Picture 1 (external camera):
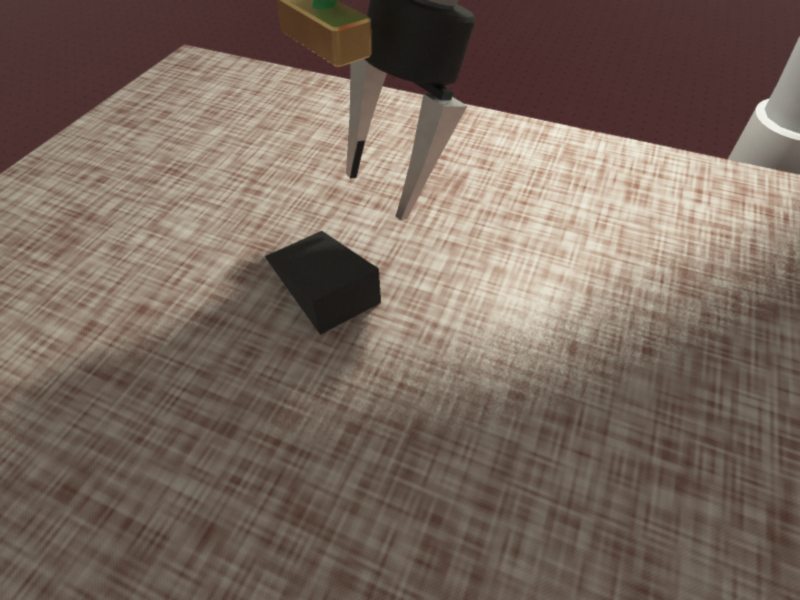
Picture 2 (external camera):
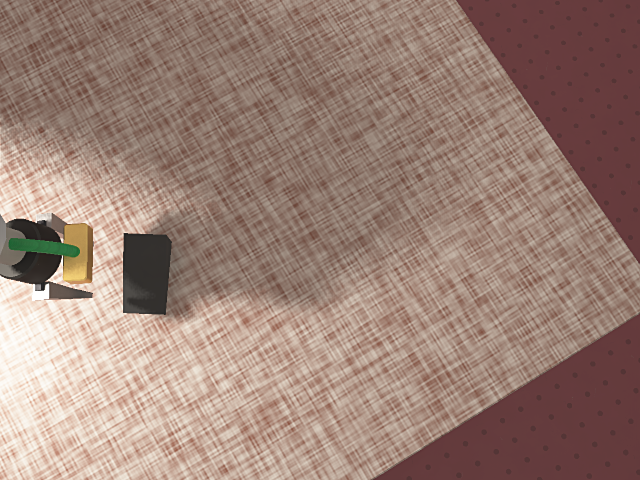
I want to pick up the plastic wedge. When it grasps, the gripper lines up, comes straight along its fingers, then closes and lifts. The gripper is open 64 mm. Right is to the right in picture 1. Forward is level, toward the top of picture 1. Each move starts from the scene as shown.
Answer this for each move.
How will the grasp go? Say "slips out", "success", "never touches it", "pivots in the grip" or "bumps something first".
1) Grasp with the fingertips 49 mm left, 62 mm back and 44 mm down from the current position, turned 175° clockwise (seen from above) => bumps something first
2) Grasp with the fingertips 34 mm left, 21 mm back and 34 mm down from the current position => bumps something first
